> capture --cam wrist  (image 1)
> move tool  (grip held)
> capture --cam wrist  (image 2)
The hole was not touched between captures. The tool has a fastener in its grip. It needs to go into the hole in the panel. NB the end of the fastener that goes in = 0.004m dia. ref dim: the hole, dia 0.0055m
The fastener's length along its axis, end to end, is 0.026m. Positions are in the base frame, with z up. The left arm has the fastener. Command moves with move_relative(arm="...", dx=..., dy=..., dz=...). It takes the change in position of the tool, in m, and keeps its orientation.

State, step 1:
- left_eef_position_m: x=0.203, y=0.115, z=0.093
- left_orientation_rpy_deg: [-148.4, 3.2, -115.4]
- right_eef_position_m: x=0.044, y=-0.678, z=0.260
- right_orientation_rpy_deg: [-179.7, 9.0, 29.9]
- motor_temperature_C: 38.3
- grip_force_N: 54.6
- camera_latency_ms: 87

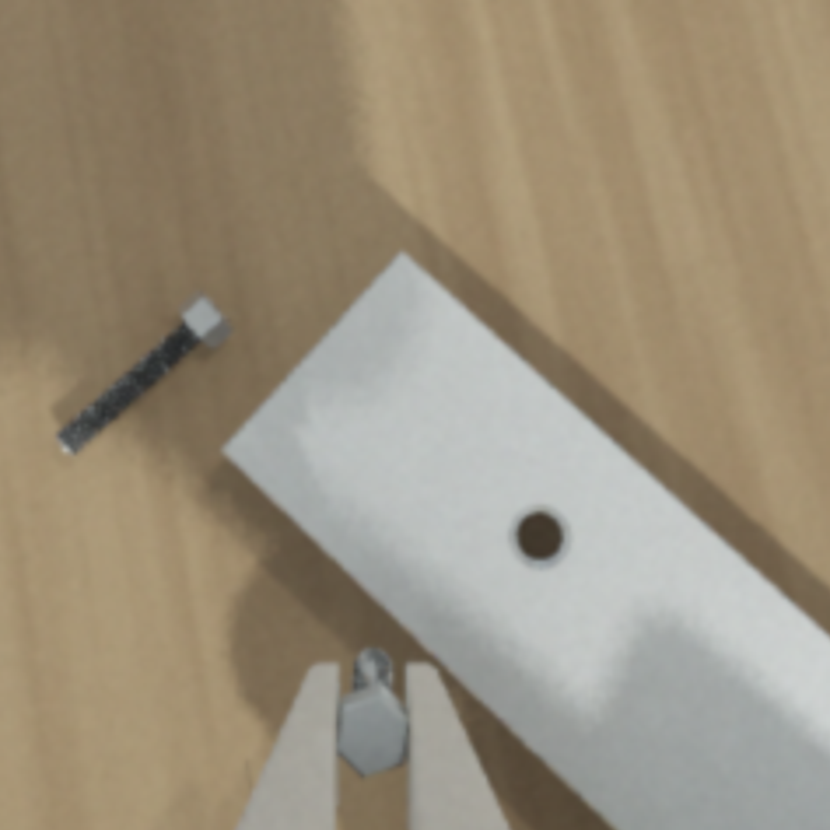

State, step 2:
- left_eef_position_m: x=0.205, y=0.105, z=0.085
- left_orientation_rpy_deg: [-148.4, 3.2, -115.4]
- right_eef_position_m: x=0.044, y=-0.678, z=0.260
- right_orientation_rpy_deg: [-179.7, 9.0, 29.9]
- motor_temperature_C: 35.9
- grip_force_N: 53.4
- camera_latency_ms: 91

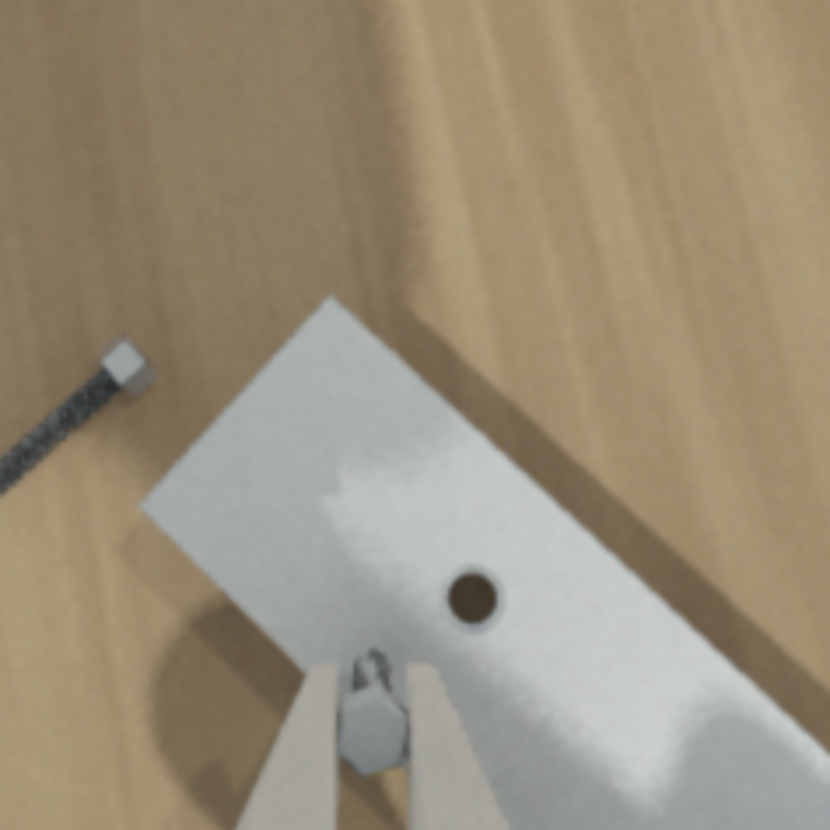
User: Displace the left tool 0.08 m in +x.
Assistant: move_relative(arm="left", dx=0.080, dy=0.000, dz=0.000)

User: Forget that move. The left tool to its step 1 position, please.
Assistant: move_relative(arm="left", dx=-0.002, dy=0.010, dz=0.008)
